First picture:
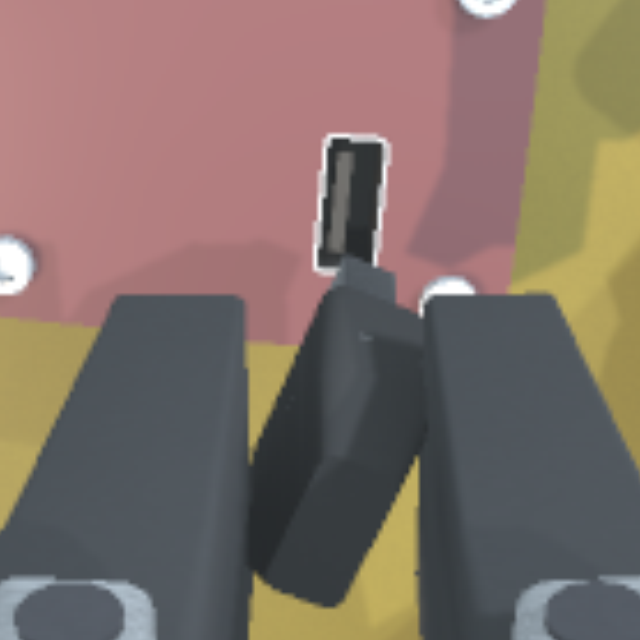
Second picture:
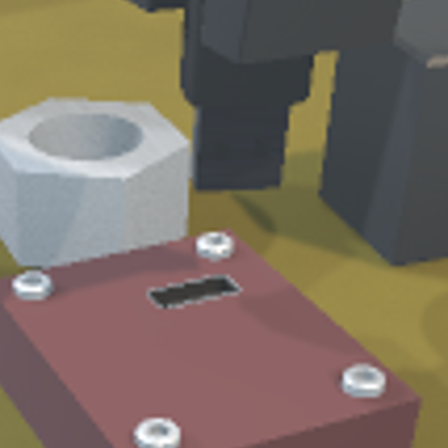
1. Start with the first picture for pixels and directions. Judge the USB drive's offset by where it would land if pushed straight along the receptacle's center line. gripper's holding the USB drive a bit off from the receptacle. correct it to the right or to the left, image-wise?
to the right

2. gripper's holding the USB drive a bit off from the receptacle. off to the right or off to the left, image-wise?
to the left

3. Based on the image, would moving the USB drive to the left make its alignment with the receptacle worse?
Yes

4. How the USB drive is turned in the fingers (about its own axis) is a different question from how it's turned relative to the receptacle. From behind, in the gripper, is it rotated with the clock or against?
with

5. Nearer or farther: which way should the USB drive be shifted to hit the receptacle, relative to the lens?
Nearer

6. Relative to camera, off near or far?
Far

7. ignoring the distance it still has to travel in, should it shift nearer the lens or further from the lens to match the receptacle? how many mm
nearer the lens, 5 mm

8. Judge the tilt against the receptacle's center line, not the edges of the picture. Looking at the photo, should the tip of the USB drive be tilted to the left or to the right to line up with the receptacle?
To the left.

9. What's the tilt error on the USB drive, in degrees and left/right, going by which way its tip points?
2° right

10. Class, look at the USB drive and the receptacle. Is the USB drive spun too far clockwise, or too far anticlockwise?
clockwise

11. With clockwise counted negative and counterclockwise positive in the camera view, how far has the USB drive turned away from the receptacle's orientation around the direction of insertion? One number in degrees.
-17°
